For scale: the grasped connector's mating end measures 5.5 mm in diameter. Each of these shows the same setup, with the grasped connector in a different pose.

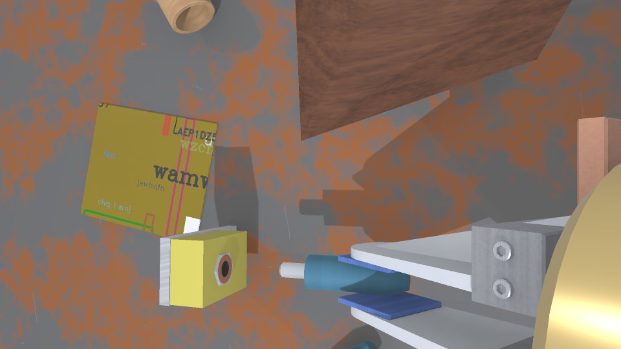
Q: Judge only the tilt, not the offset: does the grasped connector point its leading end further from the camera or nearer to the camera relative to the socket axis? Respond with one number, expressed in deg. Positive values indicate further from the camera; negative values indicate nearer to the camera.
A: 0.0
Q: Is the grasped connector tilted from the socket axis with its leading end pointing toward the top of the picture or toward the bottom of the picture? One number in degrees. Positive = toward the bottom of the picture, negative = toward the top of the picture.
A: 0.0
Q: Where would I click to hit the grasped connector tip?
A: (281, 269)
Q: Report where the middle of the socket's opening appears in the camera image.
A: (225, 268)

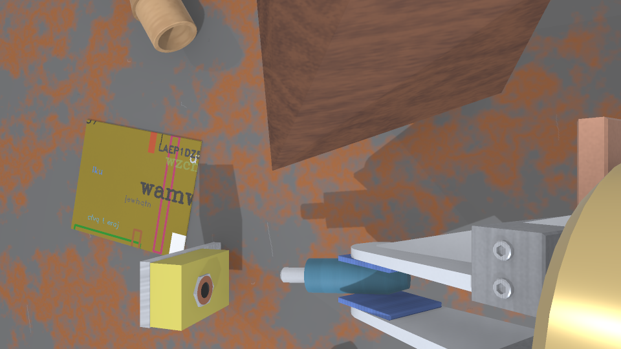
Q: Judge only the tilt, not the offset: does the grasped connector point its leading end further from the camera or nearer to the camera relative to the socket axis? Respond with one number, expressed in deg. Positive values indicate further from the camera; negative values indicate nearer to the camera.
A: 2.0
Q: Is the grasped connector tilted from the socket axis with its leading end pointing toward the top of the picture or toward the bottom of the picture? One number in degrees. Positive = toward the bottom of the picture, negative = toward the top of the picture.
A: 3.2
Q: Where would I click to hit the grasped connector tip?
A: (282, 274)
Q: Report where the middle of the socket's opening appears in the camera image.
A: (205, 290)

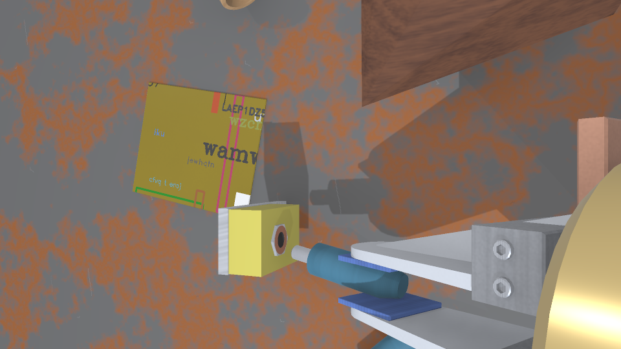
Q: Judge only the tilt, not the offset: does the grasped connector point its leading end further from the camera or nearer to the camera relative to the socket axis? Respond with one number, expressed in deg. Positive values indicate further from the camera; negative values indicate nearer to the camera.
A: 14.1
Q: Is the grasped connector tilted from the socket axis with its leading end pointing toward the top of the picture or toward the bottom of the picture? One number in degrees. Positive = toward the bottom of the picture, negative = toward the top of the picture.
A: -11.0
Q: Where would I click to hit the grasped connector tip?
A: (294, 251)
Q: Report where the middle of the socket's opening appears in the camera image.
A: (280, 239)

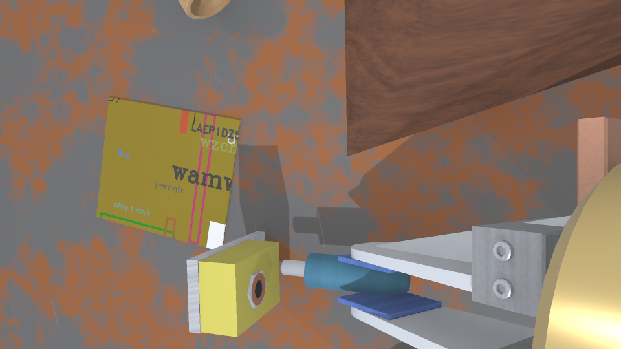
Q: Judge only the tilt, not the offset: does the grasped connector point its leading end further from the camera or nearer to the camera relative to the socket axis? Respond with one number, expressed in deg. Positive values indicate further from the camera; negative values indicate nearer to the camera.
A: 0.9
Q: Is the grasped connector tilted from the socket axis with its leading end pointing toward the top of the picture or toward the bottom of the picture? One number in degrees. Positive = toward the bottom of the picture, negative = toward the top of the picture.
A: -1.3
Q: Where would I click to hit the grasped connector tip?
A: (282, 266)
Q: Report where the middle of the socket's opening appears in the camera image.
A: (258, 289)

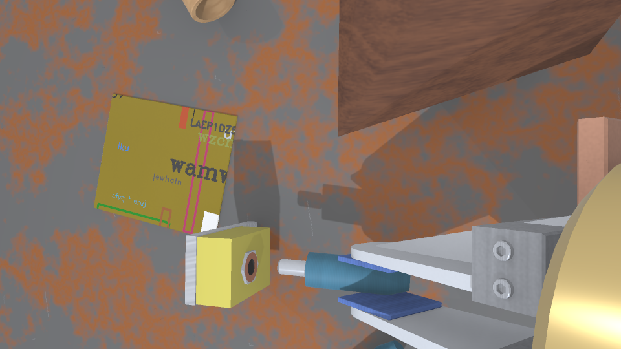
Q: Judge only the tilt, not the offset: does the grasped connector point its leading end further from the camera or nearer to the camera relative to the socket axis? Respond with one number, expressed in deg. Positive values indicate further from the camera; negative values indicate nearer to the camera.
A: -6.1
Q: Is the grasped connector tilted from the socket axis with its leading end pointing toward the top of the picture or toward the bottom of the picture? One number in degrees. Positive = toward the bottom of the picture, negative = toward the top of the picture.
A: -1.3
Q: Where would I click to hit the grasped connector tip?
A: (278, 266)
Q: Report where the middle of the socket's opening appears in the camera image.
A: (251, 267)

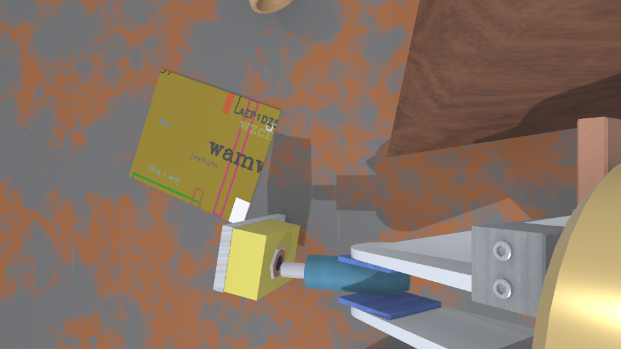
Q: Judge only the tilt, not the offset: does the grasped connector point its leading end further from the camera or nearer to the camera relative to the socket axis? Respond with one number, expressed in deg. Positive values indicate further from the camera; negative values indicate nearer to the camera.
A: 2.7
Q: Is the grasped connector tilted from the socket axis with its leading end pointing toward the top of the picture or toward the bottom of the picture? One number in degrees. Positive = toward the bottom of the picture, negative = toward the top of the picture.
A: 9.1
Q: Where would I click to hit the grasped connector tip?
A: (281, 269)
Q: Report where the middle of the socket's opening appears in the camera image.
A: (279, 262)

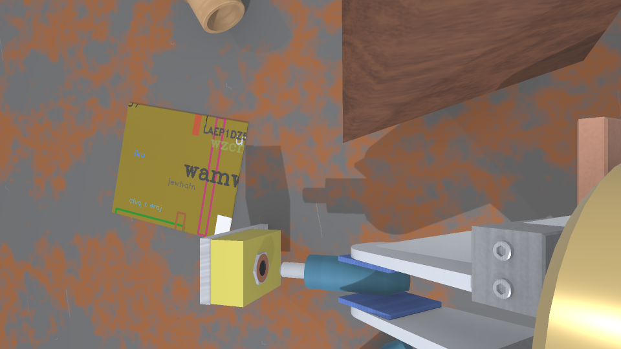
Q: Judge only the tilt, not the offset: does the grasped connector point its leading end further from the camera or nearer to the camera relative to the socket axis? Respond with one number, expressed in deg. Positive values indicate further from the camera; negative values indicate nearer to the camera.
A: 0.0
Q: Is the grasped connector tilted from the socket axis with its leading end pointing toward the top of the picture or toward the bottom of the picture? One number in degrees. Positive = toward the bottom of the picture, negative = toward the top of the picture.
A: 0.0
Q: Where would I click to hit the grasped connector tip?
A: (281, 269)
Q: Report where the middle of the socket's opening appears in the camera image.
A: (262, 267)

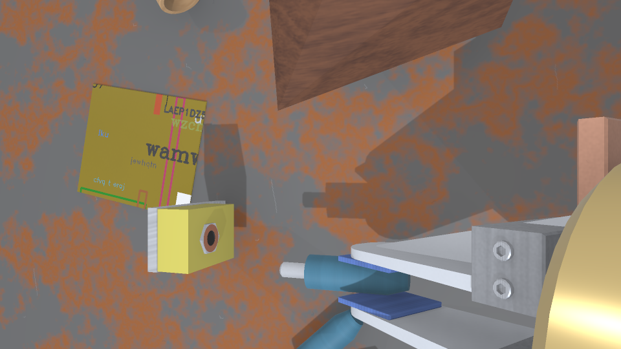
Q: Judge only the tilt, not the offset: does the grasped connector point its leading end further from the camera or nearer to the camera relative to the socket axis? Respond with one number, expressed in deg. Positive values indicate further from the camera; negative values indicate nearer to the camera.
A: 0.0
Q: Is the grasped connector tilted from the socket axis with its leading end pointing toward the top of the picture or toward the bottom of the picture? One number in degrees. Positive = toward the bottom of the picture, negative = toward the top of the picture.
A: 0.0
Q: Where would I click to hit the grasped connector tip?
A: (281, 269)
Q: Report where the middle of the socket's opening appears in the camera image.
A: (211, 238)
